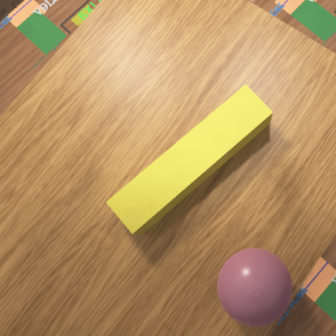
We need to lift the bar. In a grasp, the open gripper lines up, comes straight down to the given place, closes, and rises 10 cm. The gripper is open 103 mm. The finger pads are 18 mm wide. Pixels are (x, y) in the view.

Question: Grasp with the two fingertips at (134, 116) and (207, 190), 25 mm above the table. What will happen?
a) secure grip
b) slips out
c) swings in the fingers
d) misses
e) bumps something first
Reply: a
